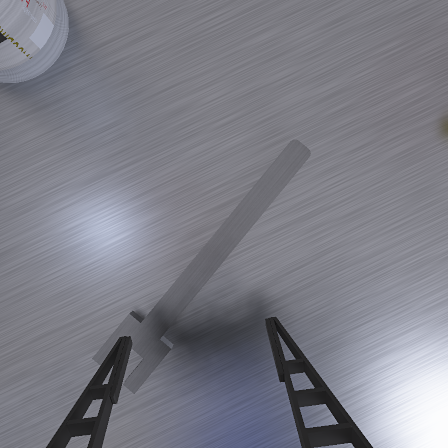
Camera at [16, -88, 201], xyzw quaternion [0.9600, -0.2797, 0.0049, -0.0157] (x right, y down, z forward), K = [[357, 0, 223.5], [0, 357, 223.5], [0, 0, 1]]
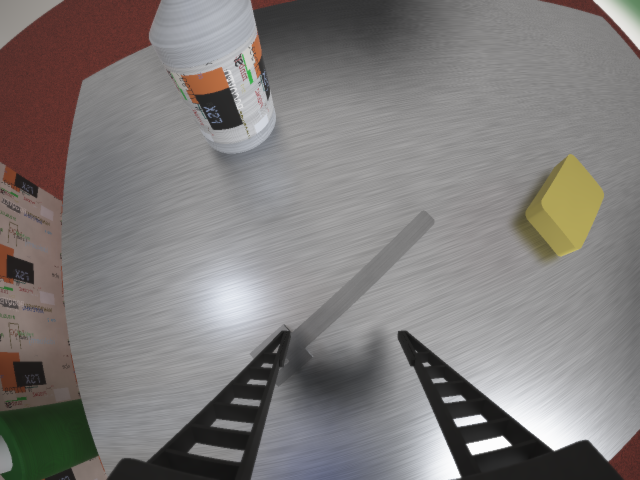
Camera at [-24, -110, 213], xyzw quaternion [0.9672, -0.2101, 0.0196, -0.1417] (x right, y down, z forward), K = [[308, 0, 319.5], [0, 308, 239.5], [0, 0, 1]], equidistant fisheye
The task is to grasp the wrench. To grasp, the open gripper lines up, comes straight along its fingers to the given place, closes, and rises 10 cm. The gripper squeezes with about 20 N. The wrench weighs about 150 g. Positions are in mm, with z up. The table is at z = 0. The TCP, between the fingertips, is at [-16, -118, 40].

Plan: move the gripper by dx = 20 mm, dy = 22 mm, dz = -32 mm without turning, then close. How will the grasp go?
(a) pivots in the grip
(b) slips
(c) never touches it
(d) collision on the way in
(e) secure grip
b

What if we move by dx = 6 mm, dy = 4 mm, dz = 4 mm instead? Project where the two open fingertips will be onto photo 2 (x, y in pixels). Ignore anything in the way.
[296, 323] and [404, 322]

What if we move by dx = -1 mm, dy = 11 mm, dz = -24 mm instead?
[286, 318] and [380, 318]

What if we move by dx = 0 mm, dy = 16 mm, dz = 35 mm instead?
[267, 303] and [399, 304]

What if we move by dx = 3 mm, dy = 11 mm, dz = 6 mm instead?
[286, 313] and [396, 313]
